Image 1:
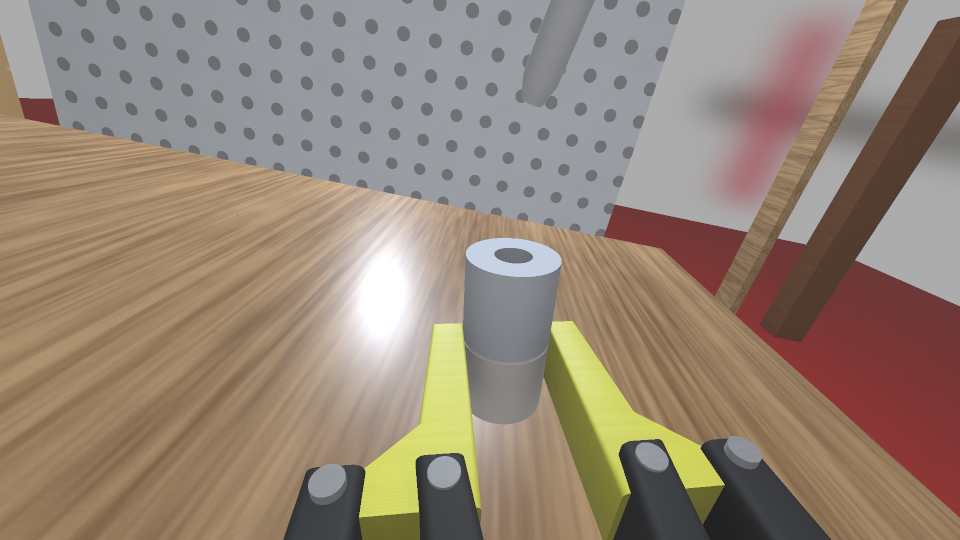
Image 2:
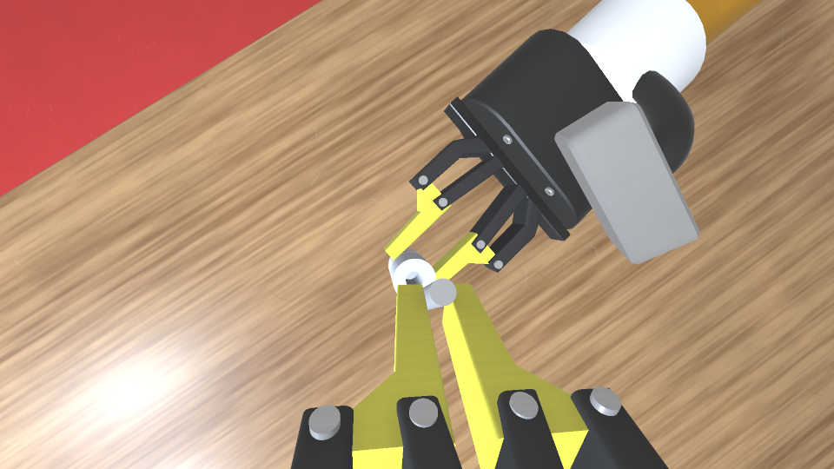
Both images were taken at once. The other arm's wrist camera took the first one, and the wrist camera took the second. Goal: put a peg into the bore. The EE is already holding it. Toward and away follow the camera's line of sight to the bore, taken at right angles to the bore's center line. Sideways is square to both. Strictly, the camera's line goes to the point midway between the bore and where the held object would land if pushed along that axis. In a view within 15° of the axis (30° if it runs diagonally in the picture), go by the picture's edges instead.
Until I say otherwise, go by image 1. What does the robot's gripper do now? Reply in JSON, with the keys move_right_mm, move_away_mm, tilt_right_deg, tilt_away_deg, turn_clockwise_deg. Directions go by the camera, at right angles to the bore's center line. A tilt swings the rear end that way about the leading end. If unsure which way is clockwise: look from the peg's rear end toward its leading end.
{"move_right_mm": -0.6, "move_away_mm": -3.9, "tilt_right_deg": -17, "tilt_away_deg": 12, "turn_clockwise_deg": 0}
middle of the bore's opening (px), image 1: x=513, y=255
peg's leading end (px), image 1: x=531, y=101
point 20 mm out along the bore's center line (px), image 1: x=523, y=157
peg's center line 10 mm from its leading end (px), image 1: x=555, y=43
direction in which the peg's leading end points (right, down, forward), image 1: [-0.32, 0.73, 0.60]
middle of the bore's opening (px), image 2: x=414, y=280
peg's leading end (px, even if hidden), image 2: x=415, y=303
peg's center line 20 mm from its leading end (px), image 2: x=425, y=299
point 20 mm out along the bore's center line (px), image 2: x=421, y=291
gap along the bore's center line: 0.0296 m
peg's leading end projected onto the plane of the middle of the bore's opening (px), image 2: x=406, y=283
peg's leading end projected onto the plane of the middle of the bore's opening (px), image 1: x=516, y=248
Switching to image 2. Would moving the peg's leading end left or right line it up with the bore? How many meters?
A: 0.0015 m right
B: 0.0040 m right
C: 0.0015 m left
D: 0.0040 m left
B
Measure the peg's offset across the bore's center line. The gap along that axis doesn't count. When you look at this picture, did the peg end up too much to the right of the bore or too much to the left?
left
